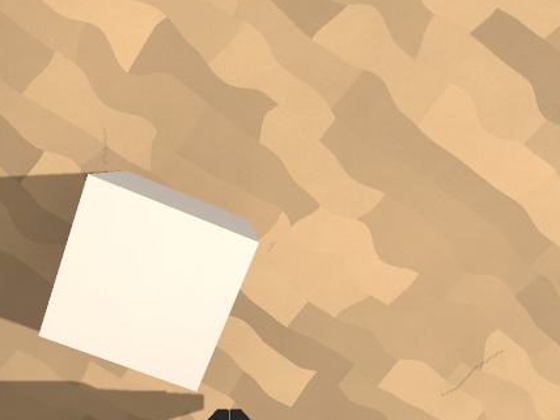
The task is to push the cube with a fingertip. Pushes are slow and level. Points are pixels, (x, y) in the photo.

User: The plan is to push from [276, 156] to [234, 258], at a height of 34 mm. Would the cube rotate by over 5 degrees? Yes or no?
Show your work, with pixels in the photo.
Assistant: In the photo, it goes mostly down.
The center of mass is at [158, 270]. Projected to the push's height, it's at [150, 283].
The push's line passes right of the center of mass.
Pushing down, right of the center of mass, turns it clockwise.
Answer: Yes
